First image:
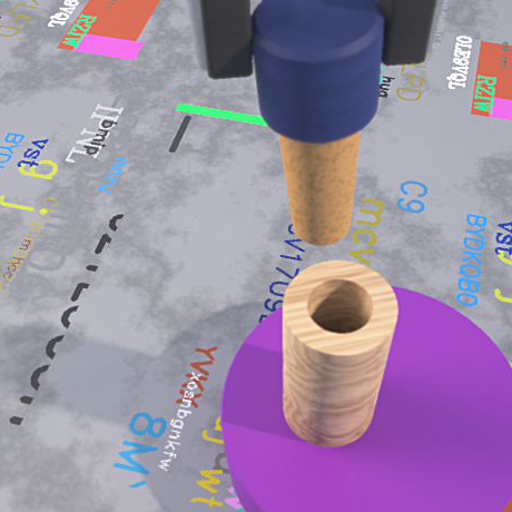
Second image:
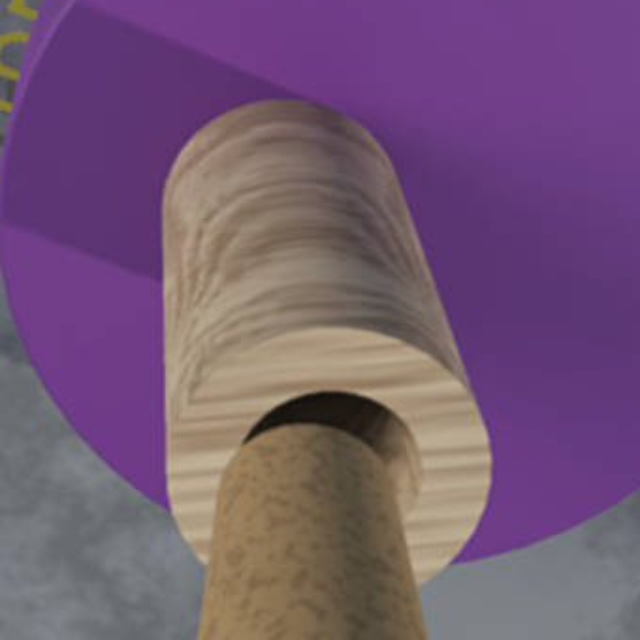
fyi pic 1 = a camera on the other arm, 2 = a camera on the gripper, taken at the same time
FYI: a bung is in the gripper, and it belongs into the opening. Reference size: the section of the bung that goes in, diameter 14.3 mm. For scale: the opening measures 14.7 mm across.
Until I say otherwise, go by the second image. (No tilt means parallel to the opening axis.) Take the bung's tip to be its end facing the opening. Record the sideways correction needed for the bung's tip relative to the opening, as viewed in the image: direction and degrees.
Left, 4°
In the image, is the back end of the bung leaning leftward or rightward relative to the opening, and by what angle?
Leftward, 4°
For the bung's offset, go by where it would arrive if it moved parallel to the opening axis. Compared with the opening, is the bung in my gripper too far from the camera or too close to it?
It's too close to the camera.
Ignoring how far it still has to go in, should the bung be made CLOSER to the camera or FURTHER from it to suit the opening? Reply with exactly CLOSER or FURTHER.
FURTHER
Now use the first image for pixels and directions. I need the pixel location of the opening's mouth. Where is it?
[340, 305]
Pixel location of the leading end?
[321, 223]
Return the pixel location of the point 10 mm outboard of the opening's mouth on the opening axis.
[343, 278]
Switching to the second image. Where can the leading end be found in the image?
[306, 503]
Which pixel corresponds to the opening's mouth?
[328, 474]
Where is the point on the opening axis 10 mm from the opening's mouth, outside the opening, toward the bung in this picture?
[342, 552]
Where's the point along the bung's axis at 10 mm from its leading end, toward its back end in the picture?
[310, 598]
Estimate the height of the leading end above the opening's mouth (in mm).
17
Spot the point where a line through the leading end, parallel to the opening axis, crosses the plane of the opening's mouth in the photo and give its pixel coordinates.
[285, 370]
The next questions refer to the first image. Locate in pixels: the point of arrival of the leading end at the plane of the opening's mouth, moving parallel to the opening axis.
[318, 274]
